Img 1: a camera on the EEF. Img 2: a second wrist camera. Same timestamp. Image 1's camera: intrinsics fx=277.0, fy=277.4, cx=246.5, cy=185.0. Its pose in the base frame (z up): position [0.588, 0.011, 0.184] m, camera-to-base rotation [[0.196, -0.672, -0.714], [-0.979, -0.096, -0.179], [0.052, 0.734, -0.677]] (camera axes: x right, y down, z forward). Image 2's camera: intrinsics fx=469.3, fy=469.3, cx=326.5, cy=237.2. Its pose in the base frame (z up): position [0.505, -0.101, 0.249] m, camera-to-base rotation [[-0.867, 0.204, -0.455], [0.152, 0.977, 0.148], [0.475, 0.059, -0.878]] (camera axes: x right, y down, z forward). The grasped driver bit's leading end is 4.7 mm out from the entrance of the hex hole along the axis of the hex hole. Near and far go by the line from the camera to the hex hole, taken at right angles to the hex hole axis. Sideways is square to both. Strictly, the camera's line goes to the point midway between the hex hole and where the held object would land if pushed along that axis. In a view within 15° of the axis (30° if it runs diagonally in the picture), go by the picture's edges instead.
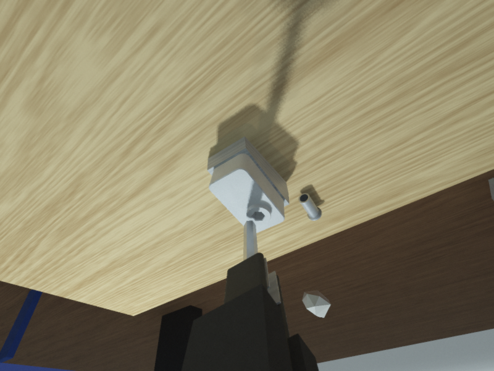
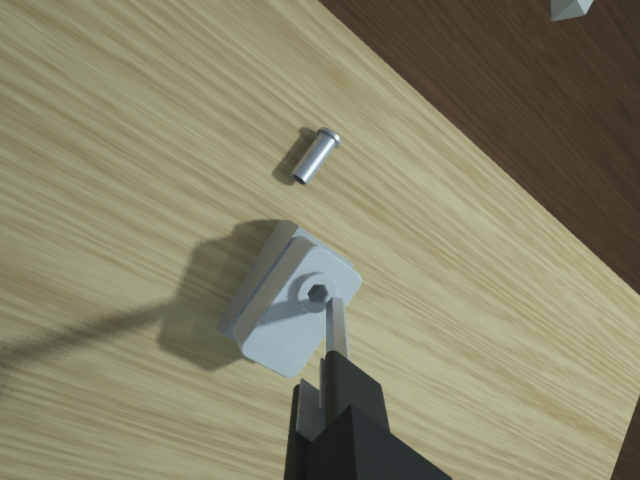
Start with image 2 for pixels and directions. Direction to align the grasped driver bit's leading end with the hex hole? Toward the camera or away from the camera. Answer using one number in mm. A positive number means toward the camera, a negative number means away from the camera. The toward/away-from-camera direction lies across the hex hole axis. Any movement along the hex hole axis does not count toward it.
9

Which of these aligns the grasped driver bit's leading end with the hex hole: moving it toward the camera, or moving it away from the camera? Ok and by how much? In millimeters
Toward, 9 mm

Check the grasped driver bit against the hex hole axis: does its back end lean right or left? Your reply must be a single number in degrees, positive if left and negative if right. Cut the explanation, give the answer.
17

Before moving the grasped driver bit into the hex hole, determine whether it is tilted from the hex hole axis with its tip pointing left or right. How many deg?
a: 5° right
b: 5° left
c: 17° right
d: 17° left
c

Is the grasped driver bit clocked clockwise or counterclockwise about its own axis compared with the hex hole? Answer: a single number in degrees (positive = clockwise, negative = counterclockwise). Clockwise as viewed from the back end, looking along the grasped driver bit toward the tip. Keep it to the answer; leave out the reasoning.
2

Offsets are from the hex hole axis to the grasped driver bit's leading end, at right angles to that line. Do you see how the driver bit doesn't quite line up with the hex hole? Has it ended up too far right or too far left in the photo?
It's ended up too far right.

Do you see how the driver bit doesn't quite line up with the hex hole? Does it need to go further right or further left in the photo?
It needs to go further left.
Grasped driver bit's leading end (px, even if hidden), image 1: (249, 225)
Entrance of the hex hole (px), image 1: (258, 216)
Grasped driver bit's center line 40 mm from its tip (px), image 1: (250, 250)
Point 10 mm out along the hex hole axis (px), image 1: (258, 225)
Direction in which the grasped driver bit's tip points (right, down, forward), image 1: [0.00, -0.29, 0.96]
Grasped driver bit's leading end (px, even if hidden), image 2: (335, 304)
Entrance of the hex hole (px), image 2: (317, 294)
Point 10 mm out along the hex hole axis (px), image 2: (325, 301)
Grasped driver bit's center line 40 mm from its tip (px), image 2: (337, 347)
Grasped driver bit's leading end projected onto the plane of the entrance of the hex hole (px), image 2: (332, 301)
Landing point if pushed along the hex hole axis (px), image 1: (250, 221)

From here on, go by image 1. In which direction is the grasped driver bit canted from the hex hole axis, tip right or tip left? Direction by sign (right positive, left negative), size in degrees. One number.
-3

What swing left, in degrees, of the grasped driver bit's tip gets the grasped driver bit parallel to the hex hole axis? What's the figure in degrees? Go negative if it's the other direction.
-3
